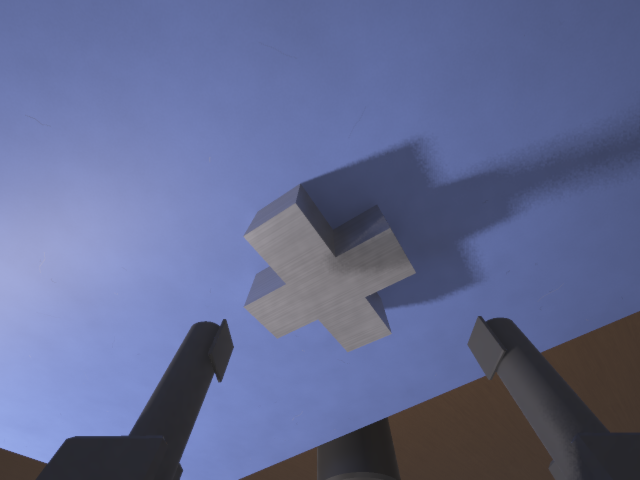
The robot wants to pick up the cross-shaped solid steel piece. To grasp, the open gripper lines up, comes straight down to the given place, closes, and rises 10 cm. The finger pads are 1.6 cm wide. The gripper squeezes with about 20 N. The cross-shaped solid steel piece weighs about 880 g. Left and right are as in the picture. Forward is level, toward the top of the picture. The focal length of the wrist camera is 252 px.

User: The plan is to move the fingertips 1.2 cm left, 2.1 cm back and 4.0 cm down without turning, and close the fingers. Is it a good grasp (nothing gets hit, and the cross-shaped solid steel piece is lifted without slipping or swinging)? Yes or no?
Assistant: No

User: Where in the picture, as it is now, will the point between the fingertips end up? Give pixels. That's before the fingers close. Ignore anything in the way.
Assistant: [319, 301]
